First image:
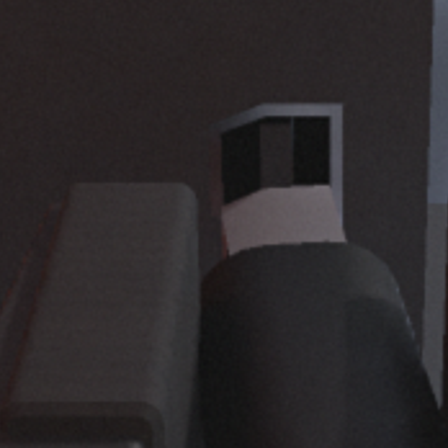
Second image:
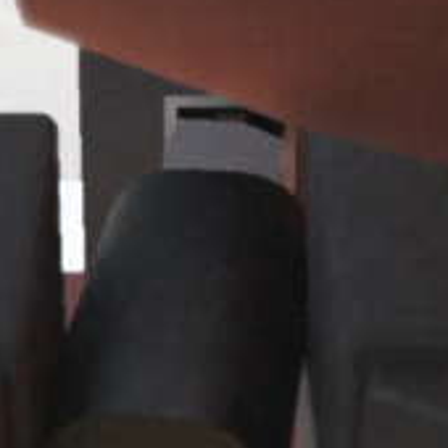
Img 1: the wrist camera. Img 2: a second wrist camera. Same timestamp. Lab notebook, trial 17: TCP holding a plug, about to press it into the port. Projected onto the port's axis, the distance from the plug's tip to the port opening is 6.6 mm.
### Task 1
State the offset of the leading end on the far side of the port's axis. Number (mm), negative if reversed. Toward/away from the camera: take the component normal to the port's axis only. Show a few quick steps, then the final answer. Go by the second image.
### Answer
The second image: leading end at [231, 173], port at [229, 160]
The first image: leading end at [275, 239], port at [276, 170]
Let g be the gap along the axis, d the offset away from the second image's camera, and s the offset to the right in the second image
s ≈ 0.0 mm
In the second image it looks 0.9 mm out along the axis: 0.42 g + 0.91 d = 0.9
In the first image it looks 4.7 mm out along the axis: 0.43 g - 0.89 d + 0.11 s = 4.7
Solving: g = 6.6 mm, d = -2.1 mm
Answer: -2.1
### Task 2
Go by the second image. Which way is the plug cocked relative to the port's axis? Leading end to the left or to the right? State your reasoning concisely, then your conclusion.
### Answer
Leading end at [231, 173]
30 mm back along its center line: [172, 415]
If it were straight, that would be at [244, 416]
The difference has a component of 71.3 px to the left
At about 18.74 px/mm, that's 71.3 / 18.74 = 3.8 mm
Its rear end leans asin(3.8 / 30) = 7° that way, so its leading end points to the right
Answer: Right
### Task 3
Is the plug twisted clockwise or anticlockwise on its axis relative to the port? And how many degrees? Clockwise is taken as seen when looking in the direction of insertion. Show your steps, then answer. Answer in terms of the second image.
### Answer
Across its leading end, its midline runs from [178, 170] to [284, 176]
Matched to the port, that would run from [178, 170] to [284, 176]
So it's rolled about 0°
Answer: 0 degrees
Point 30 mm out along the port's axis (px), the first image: [263, 402]
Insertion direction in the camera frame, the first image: [0.00, -0.49, 0.87]
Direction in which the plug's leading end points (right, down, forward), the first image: [-0.13, -0.48, 0.87]
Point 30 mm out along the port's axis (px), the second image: [241, 383]
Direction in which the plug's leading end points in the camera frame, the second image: [0.13, -0.45, 0.88]
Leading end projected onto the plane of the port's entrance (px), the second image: [229, 134]
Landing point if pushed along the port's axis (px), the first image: [277, 196]
